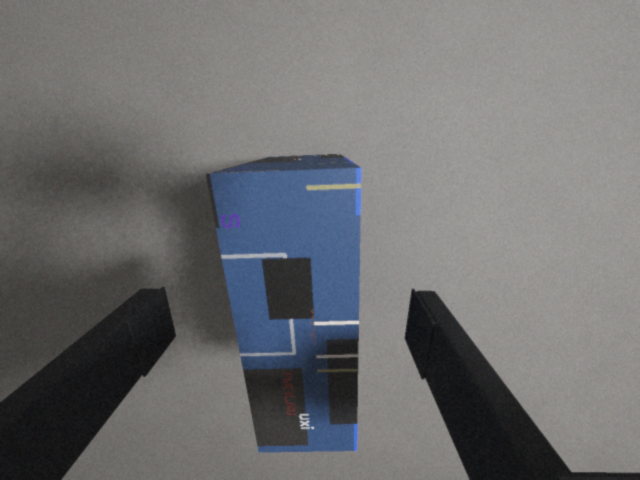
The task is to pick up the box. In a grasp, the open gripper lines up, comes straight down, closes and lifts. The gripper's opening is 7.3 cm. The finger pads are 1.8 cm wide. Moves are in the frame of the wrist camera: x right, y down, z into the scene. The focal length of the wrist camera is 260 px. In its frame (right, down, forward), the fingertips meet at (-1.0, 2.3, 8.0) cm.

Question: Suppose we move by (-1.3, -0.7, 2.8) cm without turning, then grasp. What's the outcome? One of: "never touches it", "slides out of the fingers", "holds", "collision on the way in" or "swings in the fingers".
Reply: holds

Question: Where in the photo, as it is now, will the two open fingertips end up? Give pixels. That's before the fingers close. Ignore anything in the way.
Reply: (177, 277) and (353, 278)

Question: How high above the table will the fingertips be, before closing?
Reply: 2.8 cm

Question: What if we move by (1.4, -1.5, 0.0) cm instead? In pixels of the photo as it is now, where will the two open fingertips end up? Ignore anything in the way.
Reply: (215, 263) and (452, 265)

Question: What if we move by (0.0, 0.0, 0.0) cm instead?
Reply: (171, 313) and (407, 315)

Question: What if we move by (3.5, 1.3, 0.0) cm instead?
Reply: (284, 354) and (521, 357)

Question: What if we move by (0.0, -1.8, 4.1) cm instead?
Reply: (221, 248) and (377, 249)

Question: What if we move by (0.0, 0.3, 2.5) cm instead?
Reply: (206, 303) and (386, 304)
